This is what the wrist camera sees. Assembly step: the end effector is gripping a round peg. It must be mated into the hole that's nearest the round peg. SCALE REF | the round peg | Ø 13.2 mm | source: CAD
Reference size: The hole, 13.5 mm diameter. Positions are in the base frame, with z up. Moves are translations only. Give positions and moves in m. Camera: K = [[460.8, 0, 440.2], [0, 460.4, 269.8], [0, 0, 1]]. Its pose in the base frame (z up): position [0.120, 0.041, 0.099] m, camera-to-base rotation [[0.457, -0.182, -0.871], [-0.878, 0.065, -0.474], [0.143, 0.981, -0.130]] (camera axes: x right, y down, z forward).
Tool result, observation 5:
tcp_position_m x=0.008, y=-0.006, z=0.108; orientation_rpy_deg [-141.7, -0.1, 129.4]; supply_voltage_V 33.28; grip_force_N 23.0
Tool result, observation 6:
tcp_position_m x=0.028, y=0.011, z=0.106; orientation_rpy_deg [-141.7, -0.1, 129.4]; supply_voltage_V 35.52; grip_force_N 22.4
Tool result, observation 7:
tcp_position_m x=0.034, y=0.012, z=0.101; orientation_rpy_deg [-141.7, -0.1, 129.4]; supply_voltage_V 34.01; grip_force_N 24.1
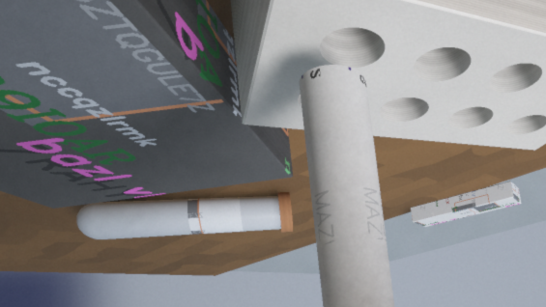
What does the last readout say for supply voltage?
34.01 V
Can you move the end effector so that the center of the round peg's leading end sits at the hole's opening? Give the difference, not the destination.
x=0.001, y=-0.005, z=-0.008
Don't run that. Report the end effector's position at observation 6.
x=0.028, y=0.011, z=0.106
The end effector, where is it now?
x=0.034, y=0.012, z=0.101
